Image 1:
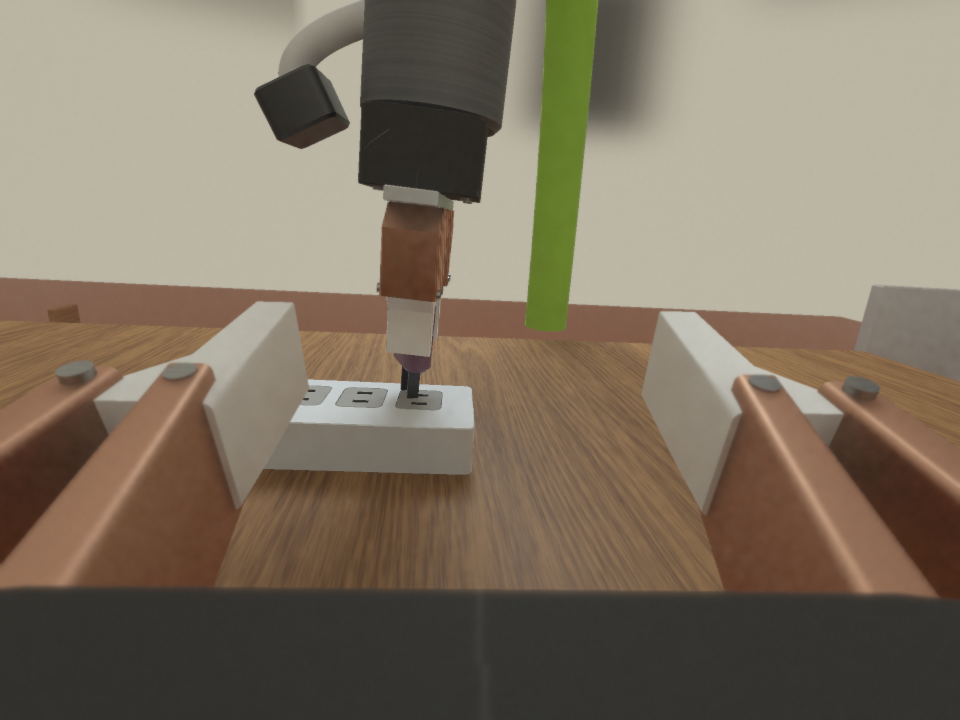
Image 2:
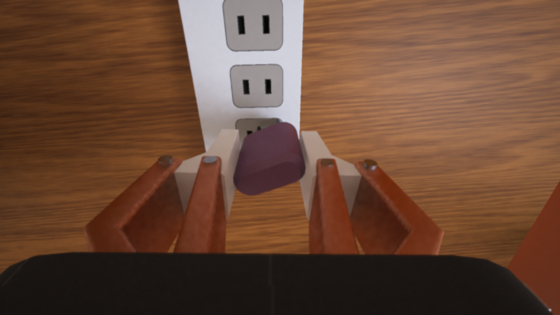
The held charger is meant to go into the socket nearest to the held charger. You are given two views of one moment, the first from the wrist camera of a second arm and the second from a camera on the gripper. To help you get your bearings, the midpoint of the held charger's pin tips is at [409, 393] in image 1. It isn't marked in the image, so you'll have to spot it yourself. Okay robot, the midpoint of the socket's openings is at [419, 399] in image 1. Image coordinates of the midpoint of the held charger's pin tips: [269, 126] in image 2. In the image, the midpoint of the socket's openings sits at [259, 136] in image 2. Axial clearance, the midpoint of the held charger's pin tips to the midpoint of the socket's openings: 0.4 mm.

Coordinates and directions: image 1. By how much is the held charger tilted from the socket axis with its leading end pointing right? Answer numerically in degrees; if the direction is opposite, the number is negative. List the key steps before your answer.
Leading end at [409, 393]
20 mm back along its center line: [411, 359]
If it were straight, that would be at [409, 359]
The difference has a component of 2.0 px right
At about 1.85 px/mm, that's 2.0 / 1.85 = 1.1 mm
Its back end leans asin(1.1 / 20) = 3° that way, so its leading end points left
Answer: -3
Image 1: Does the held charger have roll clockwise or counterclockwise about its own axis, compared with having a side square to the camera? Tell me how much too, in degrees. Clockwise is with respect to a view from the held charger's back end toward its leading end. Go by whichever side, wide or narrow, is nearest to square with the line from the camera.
counterclockwise, 18°
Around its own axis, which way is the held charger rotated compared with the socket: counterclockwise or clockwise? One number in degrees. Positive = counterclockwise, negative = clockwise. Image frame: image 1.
21
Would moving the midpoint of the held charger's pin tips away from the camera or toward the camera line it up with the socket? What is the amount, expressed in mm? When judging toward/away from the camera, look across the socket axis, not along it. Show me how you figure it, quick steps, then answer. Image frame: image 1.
Image 1: leading end at [409, 393], socket at [419, 399]
Image 2: leading end at [269, 126], socket at [259, 136]
Let g be the gap along the axis, d the offset away from image 1's camera, and s the offset to the right in image 1
s ≈ -6.0 mm
In image 1 it looks 2.9 mm out along the axis: 0.93 g + 0.36 d = 2.9
In image 2 it looks 5.3 mm across the axis (right is positive): 0.97 d + 0.26 s = 5.3
Solving: g = 0.4 mm, d = 7.1 mm
Answer: toward, 7.1 mm
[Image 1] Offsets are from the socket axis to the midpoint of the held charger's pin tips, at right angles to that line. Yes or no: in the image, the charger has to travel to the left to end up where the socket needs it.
No
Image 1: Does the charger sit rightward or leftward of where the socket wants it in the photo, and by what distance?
Leftward, 6.0 mm
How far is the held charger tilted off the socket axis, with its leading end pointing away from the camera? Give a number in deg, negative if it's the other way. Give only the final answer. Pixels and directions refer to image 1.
0
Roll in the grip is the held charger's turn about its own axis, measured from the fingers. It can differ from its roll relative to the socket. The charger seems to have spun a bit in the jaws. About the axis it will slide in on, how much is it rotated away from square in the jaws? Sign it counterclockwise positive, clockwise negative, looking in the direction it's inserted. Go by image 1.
24°
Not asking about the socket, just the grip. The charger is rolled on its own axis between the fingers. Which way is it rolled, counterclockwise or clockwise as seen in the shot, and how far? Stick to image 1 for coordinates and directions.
Counterclockwise, 24°
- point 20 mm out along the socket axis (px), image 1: [420, 364]
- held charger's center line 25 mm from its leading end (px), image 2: [269, 145]
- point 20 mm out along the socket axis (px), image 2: [257, 150]
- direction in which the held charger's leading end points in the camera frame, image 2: [-0.01, -0.50, 0.87]
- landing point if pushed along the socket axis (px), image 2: [269, 126]
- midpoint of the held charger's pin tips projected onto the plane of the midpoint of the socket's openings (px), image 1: [409, 394]
